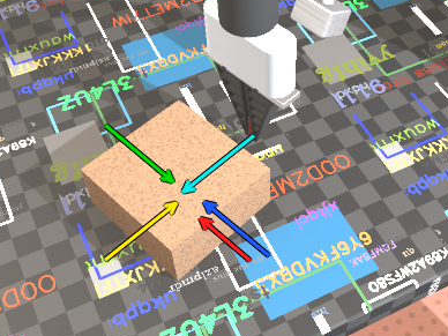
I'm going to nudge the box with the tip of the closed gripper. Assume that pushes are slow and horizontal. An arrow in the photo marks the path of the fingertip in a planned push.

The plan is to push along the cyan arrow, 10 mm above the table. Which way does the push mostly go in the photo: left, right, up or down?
left

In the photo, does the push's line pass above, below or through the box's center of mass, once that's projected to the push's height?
Through it

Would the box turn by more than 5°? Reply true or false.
false
